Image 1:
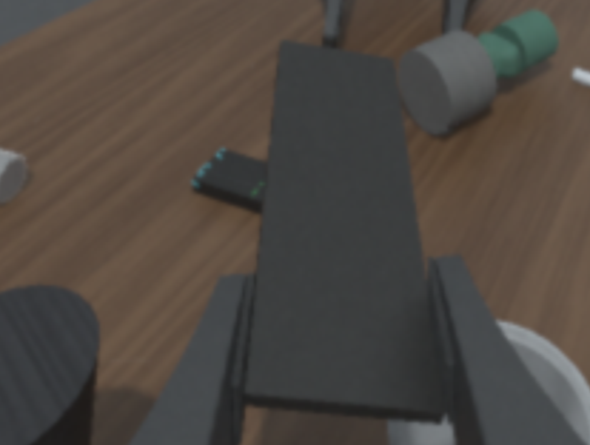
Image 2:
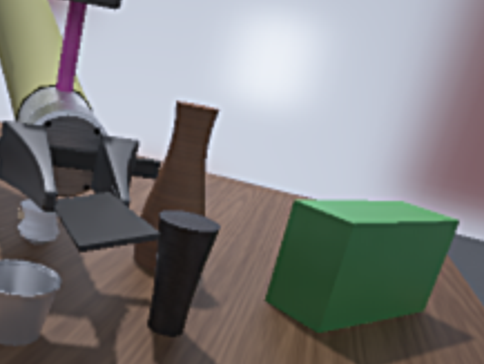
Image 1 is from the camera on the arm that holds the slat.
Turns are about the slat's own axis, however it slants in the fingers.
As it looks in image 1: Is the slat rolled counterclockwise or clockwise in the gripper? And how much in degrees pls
Clockwise, 15 degrees

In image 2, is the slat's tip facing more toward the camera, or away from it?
Toward

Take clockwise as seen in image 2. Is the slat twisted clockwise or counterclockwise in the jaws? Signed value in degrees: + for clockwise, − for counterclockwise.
-15

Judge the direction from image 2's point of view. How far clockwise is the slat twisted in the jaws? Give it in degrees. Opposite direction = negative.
-15

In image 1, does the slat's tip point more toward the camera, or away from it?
Away

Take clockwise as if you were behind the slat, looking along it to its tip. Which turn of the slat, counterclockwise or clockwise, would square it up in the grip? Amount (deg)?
Counterclockwise, 15 degrees
